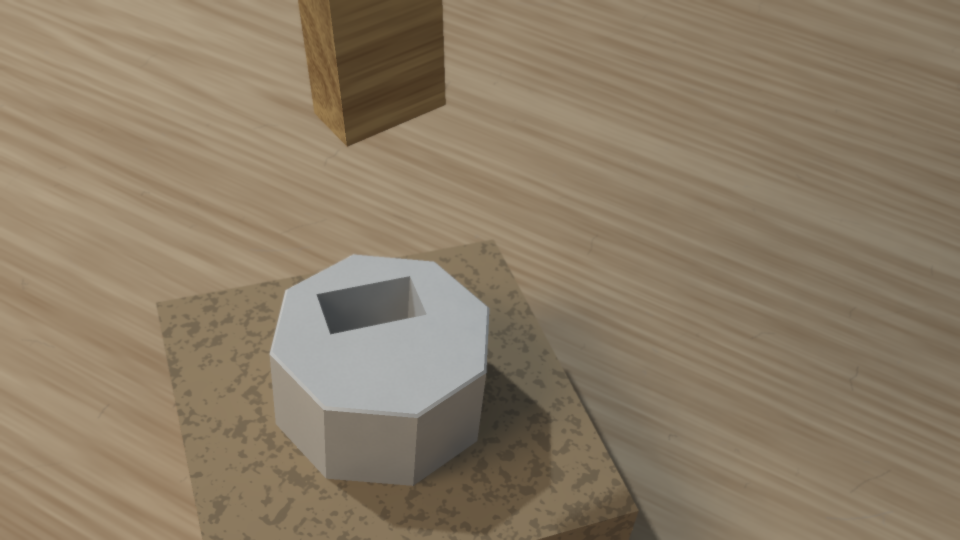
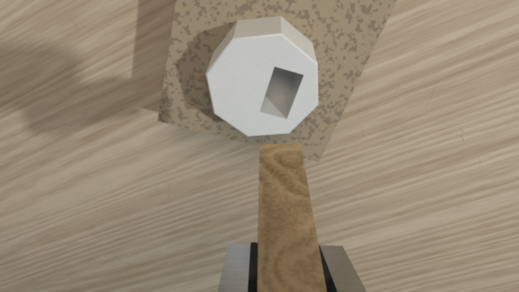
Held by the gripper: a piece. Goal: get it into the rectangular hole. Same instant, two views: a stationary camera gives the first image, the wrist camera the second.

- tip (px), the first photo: (380, 110)
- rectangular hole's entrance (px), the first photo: (371, 304)
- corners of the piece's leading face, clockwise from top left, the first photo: (317, 115), (410, 77), (443, 106), (347, 146)
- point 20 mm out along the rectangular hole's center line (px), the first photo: (372, 251)
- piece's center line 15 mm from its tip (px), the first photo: (375, 55)
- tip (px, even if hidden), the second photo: (278, 173)
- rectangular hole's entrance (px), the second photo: (280, 93)
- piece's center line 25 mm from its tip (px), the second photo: (281, 217)
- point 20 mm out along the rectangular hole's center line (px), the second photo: (281, 113)
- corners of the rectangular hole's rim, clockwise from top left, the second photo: (274, 66), (303, 74), (286, 119), (259, 111)
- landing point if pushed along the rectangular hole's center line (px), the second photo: (277, 94)
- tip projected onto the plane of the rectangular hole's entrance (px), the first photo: (376, 307)

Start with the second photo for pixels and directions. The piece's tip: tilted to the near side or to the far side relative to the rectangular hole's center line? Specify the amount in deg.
5° to the far side

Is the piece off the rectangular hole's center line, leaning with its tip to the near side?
no

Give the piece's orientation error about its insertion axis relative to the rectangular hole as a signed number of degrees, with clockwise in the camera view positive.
-15°

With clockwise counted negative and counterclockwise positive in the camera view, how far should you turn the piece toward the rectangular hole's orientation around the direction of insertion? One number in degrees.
-15°

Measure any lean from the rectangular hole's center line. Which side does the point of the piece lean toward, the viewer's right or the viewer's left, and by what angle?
The viewer's left, 2°

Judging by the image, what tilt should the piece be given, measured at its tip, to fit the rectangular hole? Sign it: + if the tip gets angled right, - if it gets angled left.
2°

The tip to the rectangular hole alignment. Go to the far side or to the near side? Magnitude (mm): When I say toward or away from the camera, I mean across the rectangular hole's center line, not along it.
0 mm

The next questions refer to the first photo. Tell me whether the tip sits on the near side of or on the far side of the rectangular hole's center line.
near side

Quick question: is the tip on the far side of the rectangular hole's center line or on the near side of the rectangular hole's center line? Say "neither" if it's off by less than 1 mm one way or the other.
near side
